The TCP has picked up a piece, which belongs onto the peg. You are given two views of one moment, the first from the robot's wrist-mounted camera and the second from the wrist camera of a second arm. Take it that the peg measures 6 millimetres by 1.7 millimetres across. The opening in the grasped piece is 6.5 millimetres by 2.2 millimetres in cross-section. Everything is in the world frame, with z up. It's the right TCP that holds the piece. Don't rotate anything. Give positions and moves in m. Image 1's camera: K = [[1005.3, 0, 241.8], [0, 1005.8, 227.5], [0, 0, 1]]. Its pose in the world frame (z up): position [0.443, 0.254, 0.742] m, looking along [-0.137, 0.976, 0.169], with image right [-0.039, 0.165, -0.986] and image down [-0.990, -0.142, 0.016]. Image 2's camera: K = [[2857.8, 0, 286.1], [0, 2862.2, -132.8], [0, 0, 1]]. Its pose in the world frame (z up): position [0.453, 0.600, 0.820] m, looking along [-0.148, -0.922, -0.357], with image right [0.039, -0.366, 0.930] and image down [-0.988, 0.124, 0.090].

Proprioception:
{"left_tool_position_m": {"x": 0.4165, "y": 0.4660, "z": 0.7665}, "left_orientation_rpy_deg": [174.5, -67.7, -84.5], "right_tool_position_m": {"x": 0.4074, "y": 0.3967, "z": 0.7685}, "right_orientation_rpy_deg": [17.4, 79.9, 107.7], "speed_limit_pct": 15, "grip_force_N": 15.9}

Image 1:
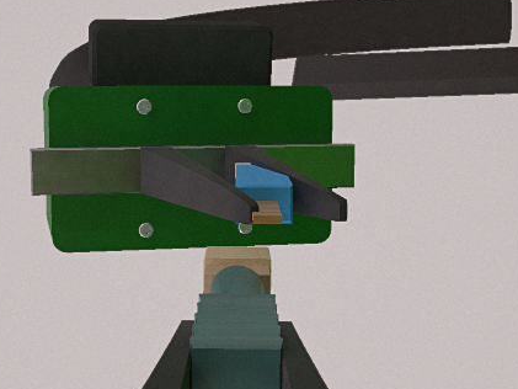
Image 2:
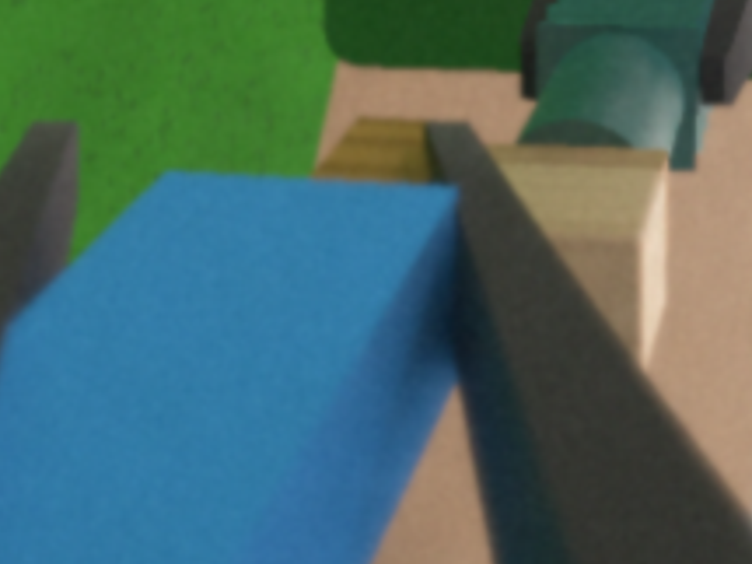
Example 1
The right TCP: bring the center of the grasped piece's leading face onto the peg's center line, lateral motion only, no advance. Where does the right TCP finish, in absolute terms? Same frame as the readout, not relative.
{"x": 0.4168, "y": 0.3978, "z": 0.7621}
